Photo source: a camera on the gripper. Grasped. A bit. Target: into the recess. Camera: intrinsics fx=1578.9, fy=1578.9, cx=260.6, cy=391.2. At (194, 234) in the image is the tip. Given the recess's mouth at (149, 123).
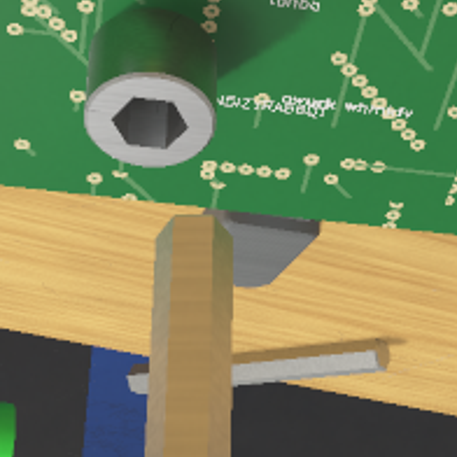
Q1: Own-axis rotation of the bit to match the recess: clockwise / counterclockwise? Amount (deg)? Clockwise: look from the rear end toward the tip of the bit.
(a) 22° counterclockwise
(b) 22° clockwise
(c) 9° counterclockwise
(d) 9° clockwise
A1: d
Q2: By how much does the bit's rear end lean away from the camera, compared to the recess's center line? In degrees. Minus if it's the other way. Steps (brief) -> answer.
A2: If it were straight, the bit would be seen about 49° from end-on
It's seen about 49° from end-on
Its rear end leans 49 - 49 = 0°
Final answer: 0
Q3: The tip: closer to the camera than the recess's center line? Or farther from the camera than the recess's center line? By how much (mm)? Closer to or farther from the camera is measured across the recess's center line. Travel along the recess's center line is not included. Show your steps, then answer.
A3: Tip at (194, 234), recess at (149, 123)
Gap along the axis ≈ 19.6 mm
Pushed straight in, it lands at (199, 94)
Its miss has a component of 31.6 px closer to the camera
Scale that way ≈ 6.65 px/mm
Offset = 31.6 / 6.65 = 4.8 mm
Final answer: Closer, 4.8 mm
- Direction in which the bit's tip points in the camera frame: [0.00, -0.82, 0.57]
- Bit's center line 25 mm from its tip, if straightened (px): (188, 443)
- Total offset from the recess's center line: 7.0 mm
